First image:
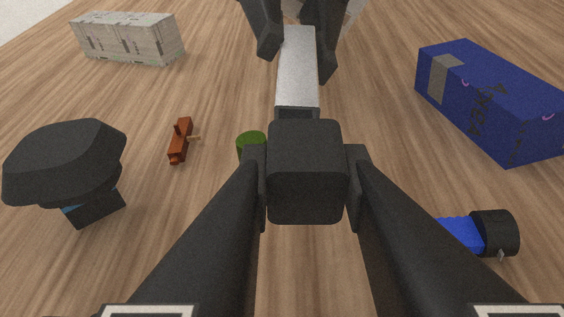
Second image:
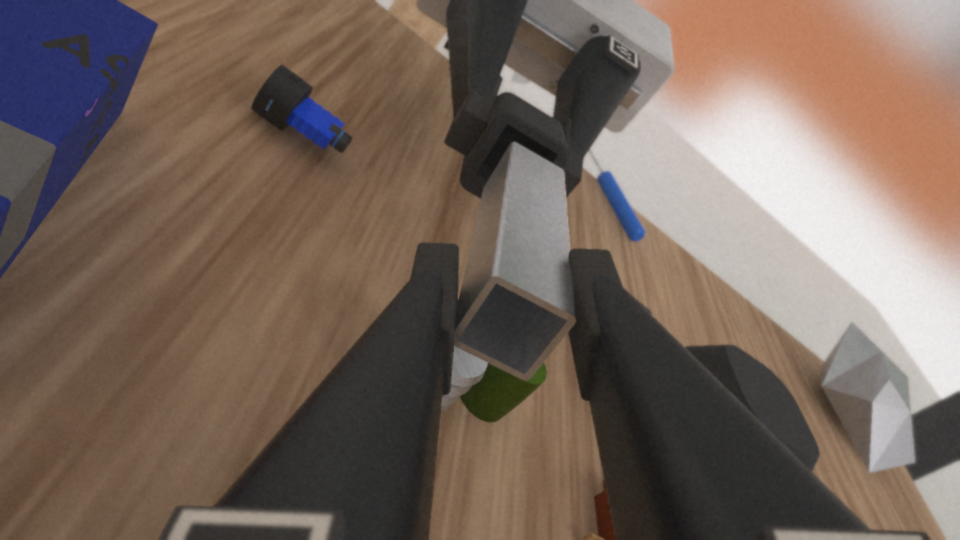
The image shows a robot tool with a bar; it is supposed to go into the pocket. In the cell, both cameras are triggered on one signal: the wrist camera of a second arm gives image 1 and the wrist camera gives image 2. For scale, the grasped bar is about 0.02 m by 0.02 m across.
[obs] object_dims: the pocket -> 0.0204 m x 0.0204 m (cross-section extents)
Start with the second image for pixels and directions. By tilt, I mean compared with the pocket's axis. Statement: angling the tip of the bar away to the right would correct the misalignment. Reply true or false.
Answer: false
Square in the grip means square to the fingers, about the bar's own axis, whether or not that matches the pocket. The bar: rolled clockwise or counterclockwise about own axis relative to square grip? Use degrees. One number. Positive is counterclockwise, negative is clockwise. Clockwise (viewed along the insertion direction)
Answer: -27
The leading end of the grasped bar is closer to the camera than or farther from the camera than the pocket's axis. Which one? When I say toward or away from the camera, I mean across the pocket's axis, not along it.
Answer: Farther
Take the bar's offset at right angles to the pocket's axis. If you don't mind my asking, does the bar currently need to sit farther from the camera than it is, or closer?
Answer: closer
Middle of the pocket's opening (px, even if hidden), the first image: (302, 143)
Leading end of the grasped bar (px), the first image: (296, 124)
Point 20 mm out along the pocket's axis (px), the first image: (301, 113)
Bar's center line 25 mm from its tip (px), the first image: (296, 93)
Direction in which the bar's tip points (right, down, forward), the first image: [-0.04, 0.69, -0.72]
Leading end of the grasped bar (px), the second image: (523, 181)
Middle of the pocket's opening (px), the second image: (516, 164)
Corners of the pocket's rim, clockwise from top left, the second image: (507, 123), (558, 154), (525, 202), (476, 173)
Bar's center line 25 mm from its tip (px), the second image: (520, 213)
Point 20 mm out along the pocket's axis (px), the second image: (517, 186)
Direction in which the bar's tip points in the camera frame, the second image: [0.09, -0.50, 0.86]
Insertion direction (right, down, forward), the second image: [0.04, -0.50, 0.87]
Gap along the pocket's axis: 12 mm
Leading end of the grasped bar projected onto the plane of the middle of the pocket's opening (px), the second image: (522, 168)
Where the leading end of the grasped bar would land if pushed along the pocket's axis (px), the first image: (297, 143)
